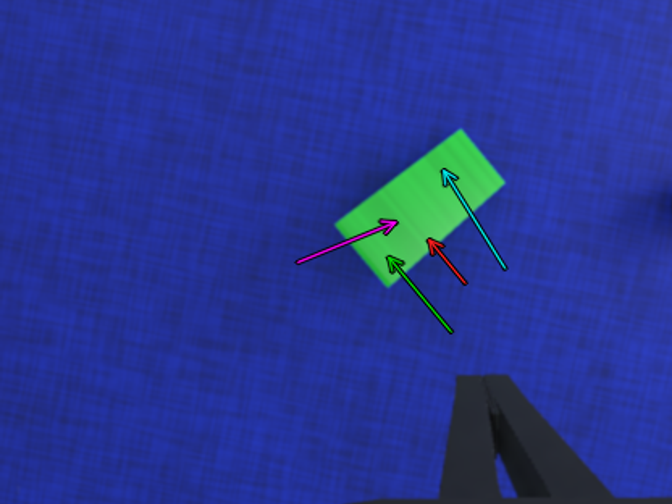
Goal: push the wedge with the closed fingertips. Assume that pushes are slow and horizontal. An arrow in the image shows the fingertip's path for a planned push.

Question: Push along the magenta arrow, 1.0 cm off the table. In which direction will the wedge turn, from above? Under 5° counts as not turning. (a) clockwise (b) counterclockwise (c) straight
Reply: c

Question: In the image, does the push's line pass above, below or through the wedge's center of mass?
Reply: Through it

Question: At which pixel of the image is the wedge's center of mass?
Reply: (409, 217)

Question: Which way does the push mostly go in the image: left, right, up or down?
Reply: right

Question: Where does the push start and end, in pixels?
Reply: From (297, 262) to (395, 222)
